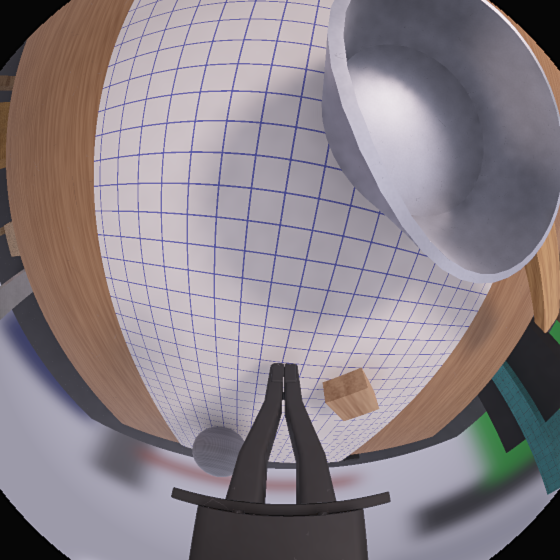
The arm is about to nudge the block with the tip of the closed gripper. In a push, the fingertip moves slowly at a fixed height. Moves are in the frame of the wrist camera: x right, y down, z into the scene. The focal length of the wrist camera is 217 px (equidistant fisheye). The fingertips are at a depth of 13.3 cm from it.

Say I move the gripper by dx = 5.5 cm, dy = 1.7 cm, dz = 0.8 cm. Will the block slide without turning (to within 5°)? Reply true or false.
false

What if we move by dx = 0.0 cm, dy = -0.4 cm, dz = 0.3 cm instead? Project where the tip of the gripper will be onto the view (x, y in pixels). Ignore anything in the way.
[283, 367]

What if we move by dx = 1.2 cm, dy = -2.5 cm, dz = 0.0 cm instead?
[302, 338]

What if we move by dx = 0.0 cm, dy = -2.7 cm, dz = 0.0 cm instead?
[284, 335]

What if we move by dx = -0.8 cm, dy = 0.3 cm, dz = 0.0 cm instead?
[272, 378]
